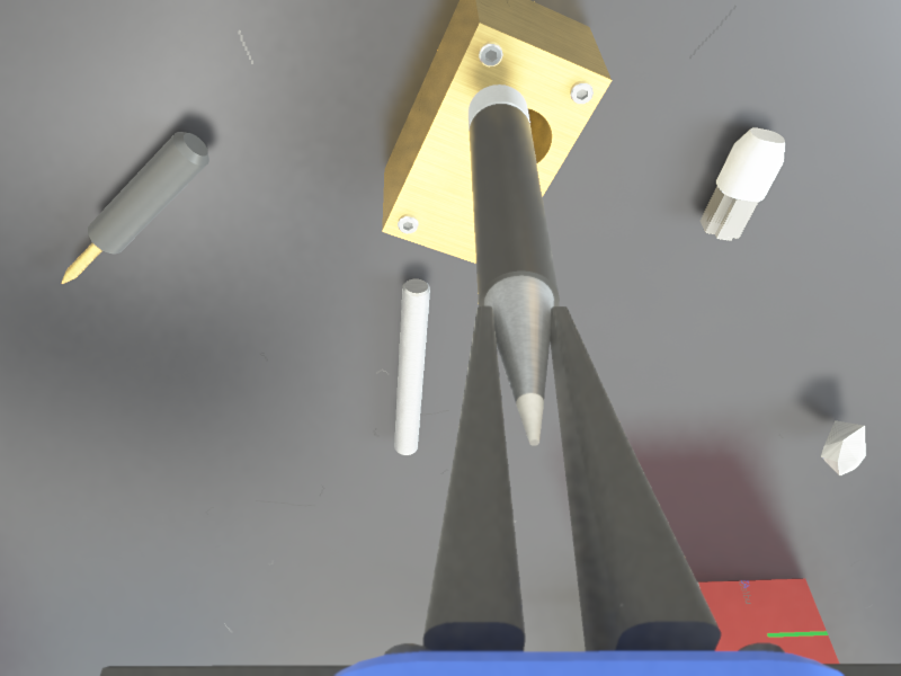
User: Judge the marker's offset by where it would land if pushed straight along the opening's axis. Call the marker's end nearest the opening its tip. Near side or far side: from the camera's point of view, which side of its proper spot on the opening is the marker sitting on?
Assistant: Near side

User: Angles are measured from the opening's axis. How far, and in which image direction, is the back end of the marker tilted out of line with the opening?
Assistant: 2° to the left

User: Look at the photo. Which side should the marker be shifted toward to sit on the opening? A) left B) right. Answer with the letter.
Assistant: B

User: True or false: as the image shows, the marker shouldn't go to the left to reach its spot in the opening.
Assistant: True

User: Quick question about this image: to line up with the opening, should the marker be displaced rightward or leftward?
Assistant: It should be displaced rightward.
